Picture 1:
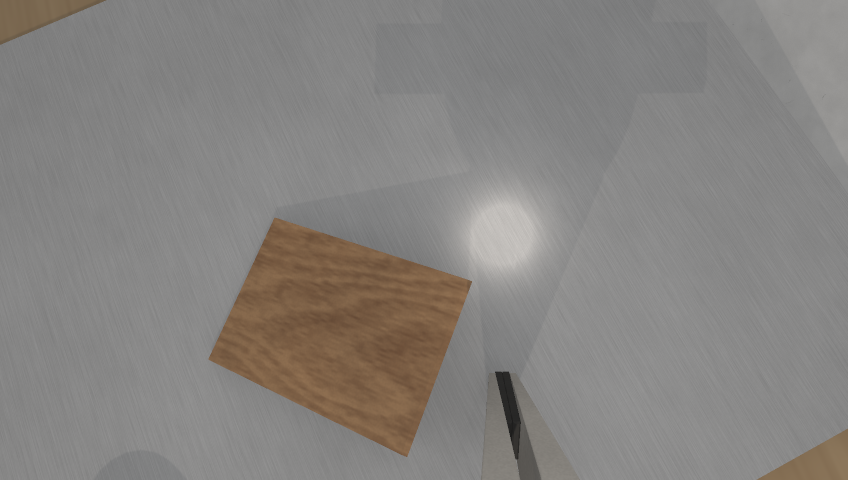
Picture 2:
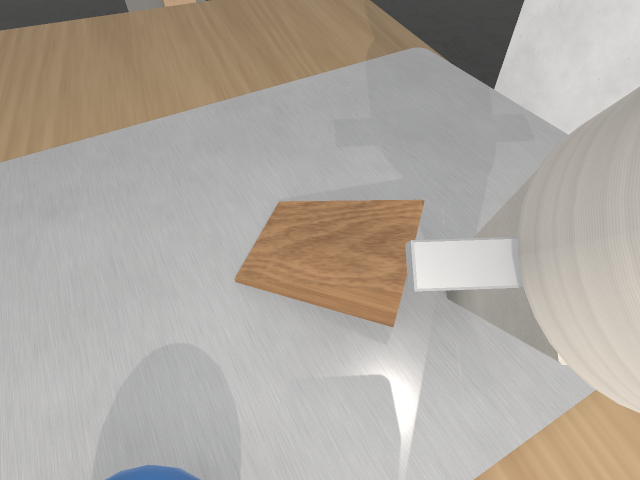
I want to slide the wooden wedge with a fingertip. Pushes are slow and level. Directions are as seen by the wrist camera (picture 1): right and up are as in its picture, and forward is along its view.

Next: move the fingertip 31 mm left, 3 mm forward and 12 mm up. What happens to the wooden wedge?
It slides along with almost no turn.

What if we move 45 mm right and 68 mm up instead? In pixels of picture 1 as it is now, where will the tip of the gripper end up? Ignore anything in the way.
[622, 201]
